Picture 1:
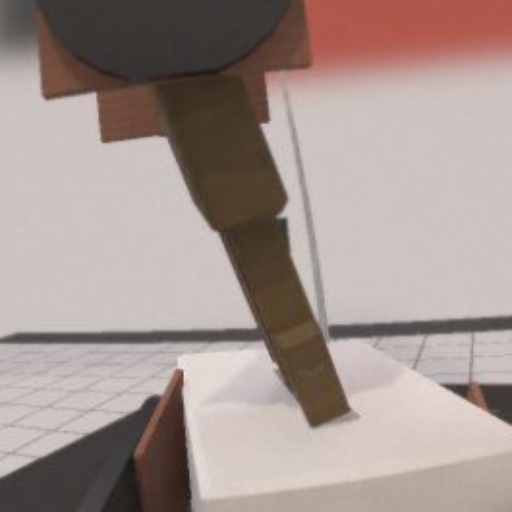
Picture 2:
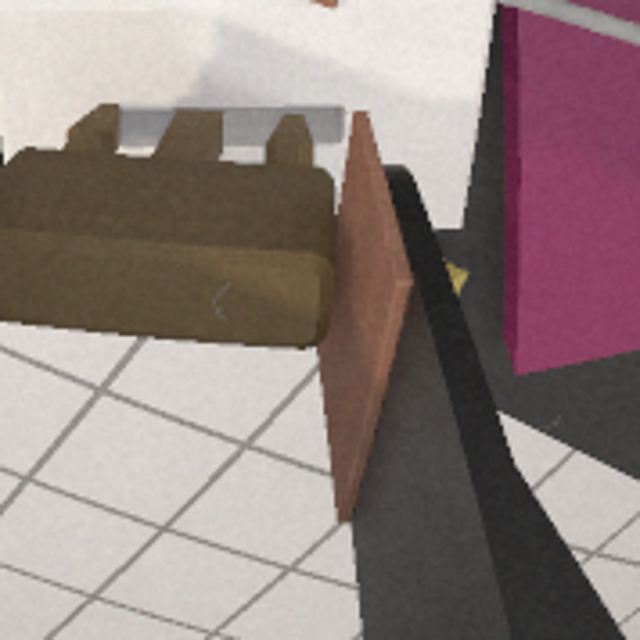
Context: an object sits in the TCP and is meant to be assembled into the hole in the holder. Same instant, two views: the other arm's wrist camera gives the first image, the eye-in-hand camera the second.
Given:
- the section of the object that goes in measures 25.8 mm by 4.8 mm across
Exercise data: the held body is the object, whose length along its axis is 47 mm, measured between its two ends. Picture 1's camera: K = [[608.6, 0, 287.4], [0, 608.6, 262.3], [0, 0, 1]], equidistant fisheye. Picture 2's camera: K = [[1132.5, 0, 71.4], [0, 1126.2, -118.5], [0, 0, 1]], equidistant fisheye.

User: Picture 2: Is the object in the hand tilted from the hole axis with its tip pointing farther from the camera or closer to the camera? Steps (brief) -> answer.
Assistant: Tip at (200, 129)
30 mm back along its center line: (160, 218)
If it were straight, that would be at (201, 319)
The difference has a component of 86.0 px closer to the camera
At about 8.2 px/mm, that's 86.0 / 8.2 = 10.5 mm
Its back end leans asin(10.5 / 30) = 20° that way, so its tip points farther from the camera
Final answer: farther

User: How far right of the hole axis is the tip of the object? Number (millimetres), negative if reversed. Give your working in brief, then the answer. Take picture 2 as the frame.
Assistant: Tip at (200, 129), hole at (229, 127)
Gap along the axis ≈ 2.4 mm
Pushed straight in, it lands at (200, 117)
Its miss has a component of 29.3 px left
Scale that way ≈ 8.82 px/mm
Offset = 29.3 / 8.82 = 3.3 mm
Final answer: -3.3

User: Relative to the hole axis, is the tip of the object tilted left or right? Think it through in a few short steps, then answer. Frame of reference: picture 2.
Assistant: Tip at (200, 129)
30 mm back along its center line: (160, 218)
If it were straight, that would be at (201, 319)
The difference has a component of 37.8 px left
At about 11.41 px/mm, that's 37.8 / 11.41 = 3.3 mm
Its back end leans asin(3.3 / 30) = 6° that way, so its tip points right
Final answer: right

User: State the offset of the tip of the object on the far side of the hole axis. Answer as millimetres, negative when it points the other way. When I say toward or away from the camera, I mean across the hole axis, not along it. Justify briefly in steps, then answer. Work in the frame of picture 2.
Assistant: Picture 2: tip at (200, 129), hole at (229, 127)
Picture 1: tip at (305, 380), hole at (310, 390)
Let g be the gap along the axis, d the offset away from picture 2's camera, and s the offset to the right in picture 2
s ≈ -3.3 mm
In picture 2 it looks 0.1 mm out along the axis: 0.58 g + 0.81 d + 0.02 s = 0.1
In picture 1 it looks 1.3 mm out along the axis: 0.96 g + 0.08 d + 0.27 s = 1.3
Solving: g = 2.4 mm, d = -1.5 mm
Final answer: -1.5
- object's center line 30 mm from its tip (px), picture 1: (213, 154)
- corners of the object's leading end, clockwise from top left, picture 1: (270, 357), (301, 343), (352, 410), (311, 429)
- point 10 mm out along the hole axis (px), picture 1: (307, 316)
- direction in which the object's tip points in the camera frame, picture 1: [0.35, 0.90, 0.26]
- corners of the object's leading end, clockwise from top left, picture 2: (98, 102), (305, 114), (303, 156), (97, 143)
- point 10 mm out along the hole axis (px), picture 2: (232, 180)
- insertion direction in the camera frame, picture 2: [0.09, -0.39, 0.92]
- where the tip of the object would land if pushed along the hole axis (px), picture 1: (306, 399)
